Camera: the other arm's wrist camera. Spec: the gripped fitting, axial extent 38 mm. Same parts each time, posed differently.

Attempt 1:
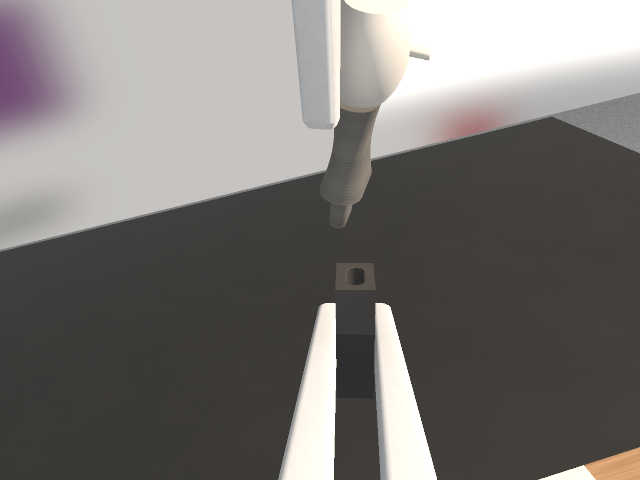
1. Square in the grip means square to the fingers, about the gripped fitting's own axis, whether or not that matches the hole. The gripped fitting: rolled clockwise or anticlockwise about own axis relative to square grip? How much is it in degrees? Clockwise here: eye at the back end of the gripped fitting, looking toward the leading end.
3° anticlockwise
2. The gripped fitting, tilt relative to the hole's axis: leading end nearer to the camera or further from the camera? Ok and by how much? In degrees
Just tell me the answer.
21° further
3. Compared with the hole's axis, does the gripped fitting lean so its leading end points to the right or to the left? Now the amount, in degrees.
8° left
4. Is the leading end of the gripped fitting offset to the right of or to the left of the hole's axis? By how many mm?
2.6 mm left

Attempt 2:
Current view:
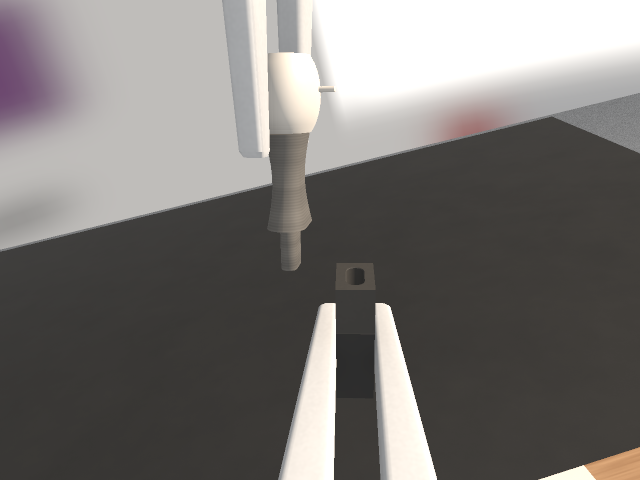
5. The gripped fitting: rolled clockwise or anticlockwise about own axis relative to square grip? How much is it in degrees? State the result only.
11° anticlockwise
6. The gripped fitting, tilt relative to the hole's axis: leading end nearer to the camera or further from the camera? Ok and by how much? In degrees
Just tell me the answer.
9° nearer
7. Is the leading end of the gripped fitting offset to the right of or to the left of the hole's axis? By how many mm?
11.9 mm left

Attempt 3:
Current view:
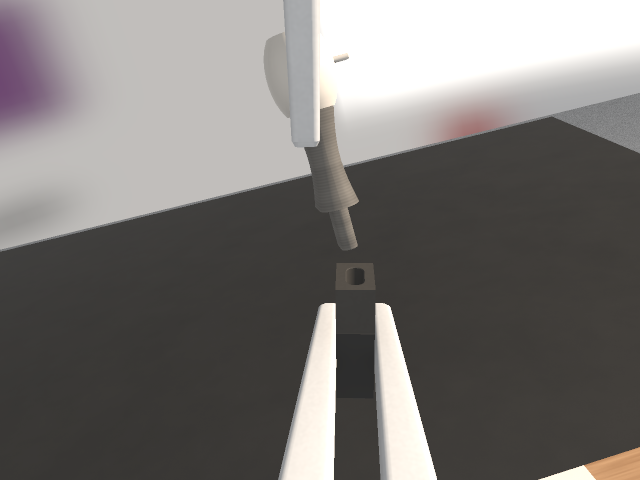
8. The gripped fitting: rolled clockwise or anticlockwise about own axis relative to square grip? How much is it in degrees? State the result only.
8° anticlockwise
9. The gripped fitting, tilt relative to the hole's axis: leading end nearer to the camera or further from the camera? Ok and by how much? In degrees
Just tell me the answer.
9° nearer
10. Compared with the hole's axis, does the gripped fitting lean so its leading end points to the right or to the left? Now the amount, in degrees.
15° right
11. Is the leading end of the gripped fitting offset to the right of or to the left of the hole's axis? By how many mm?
1.4 mm left

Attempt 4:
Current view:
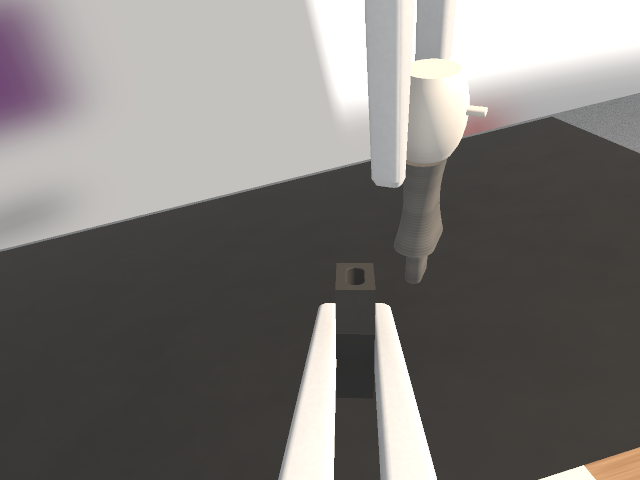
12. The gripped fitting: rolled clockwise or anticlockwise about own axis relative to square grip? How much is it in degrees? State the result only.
5° anticlockwise
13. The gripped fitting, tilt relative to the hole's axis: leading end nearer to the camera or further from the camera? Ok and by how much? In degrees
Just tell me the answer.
9° further
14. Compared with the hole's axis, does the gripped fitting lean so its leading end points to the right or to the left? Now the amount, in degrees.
1° left
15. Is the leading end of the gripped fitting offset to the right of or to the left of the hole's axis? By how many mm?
11.2 mm right
